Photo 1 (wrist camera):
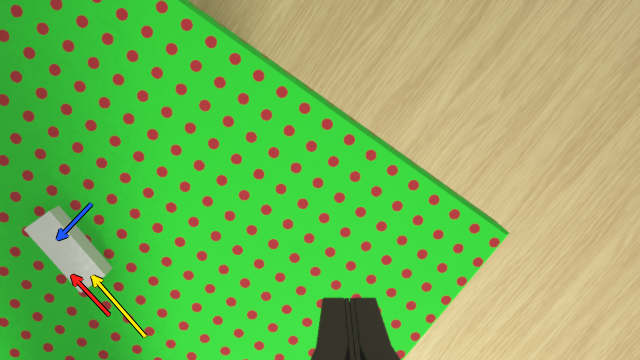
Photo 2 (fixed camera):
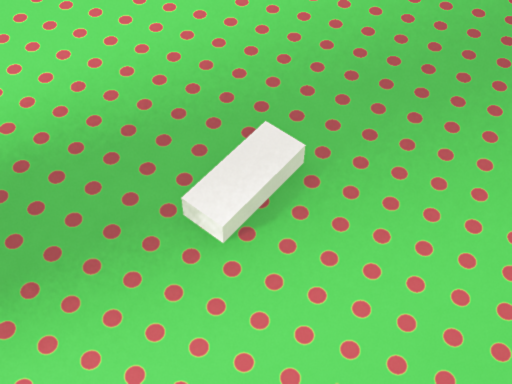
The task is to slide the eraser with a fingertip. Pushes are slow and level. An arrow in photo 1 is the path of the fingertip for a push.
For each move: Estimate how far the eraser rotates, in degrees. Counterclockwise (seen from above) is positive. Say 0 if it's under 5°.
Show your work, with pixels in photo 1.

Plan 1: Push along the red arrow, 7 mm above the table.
Center of mass: (69, 249)
Path: (108, 314) to (72, 276)
Looking along the push, its line passes 10 mm left of the center of mass.
Pushing on the left turns it clockwise.
Answer: -20
